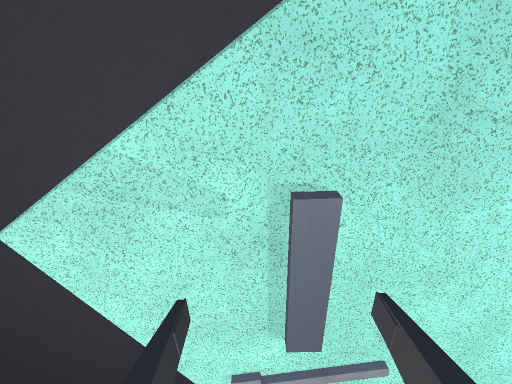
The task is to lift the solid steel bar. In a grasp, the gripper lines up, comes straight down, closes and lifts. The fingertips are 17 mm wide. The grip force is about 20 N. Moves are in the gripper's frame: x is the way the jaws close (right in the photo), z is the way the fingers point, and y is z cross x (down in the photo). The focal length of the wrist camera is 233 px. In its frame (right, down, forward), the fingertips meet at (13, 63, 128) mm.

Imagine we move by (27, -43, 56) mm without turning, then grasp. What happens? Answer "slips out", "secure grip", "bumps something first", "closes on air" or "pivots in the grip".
pivots in the grip

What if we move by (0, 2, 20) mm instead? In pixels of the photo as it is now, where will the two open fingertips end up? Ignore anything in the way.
(196, 284) and (356, 279)

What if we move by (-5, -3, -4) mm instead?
(176, 311) and (368, 304)
